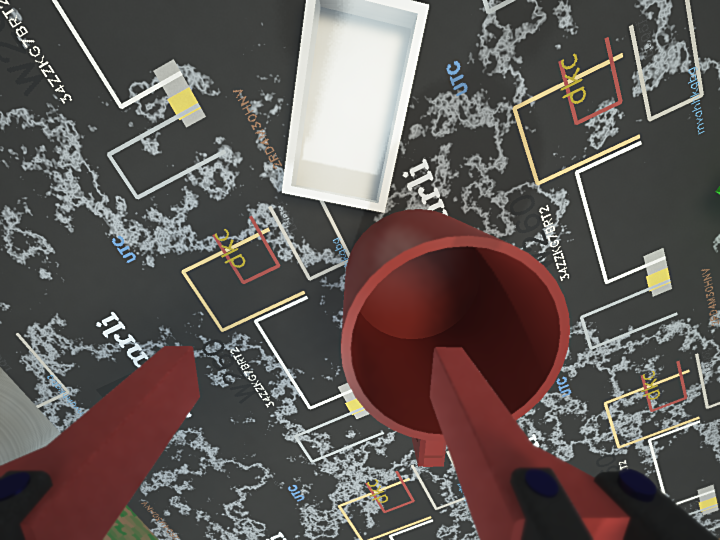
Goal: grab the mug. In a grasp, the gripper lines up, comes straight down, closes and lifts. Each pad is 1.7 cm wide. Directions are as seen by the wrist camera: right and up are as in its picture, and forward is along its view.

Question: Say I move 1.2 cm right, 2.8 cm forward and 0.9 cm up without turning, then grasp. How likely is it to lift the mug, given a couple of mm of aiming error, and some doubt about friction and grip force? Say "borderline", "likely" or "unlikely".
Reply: likely

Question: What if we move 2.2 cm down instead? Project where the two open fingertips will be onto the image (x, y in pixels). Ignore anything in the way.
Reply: (196, 449) and (431, 448)

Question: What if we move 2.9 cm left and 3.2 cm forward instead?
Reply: (161, 347) and (340, 348)
